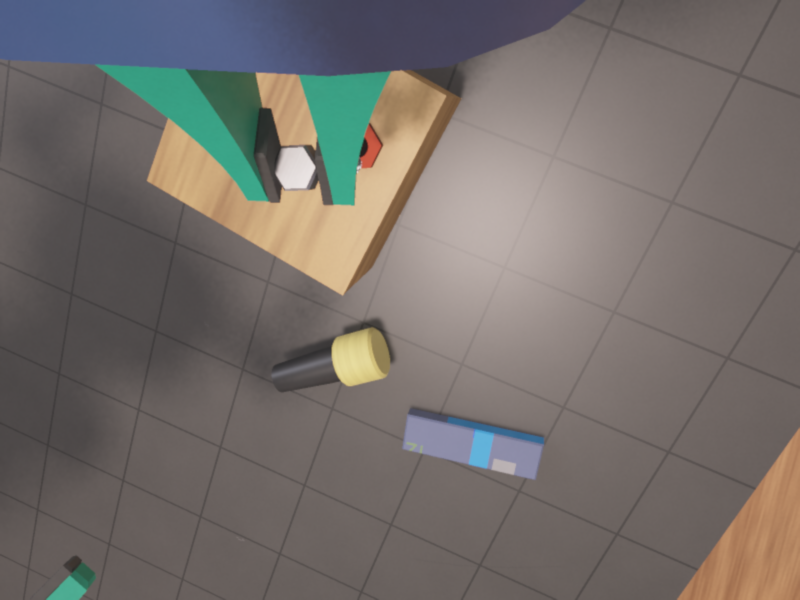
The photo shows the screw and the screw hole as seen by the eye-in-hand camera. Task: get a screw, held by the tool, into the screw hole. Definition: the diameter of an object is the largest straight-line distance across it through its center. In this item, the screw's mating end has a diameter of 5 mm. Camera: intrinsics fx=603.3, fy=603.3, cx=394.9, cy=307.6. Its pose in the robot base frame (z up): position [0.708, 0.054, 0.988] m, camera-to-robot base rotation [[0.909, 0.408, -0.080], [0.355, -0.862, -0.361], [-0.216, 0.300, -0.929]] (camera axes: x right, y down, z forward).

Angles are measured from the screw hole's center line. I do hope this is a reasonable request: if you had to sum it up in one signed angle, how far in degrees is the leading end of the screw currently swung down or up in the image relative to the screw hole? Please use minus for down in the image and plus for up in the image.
-2.9°
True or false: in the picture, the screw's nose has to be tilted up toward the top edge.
True
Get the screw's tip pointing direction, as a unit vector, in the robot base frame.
[0.01, -0.05, -1.00]
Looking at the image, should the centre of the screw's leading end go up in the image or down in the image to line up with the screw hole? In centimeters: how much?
0.39 cm up
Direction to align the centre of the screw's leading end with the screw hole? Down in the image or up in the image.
up
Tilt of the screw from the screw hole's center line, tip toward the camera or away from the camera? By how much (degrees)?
1.2 degrees away
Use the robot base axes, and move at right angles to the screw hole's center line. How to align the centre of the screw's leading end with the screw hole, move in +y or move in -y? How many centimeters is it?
0.02 cm -y
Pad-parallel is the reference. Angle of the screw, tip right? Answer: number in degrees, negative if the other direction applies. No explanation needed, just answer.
+12.2
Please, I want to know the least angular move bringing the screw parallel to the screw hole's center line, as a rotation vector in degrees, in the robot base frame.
[3, 1, 0]
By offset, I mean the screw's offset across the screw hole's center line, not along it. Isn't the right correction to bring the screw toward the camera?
No
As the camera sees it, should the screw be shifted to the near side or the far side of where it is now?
the far side
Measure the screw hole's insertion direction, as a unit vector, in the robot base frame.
[0.00, 0.00, -1.00]
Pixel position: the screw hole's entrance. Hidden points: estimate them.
(356, 146)
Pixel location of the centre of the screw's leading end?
(351, 163)
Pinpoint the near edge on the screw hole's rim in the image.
(368, 143)
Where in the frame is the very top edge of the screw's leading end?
(349, 153)
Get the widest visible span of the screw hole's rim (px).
25
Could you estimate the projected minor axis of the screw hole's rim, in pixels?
23
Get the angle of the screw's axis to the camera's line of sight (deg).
16.0
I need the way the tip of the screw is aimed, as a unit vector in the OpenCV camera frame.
[0.21, -0.25, 0.95]
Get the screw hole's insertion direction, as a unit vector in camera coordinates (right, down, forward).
[0.22, -0.30, 0.93]
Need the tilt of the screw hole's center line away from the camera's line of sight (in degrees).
16.3
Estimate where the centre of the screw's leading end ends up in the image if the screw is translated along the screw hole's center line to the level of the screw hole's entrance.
(381, 155)
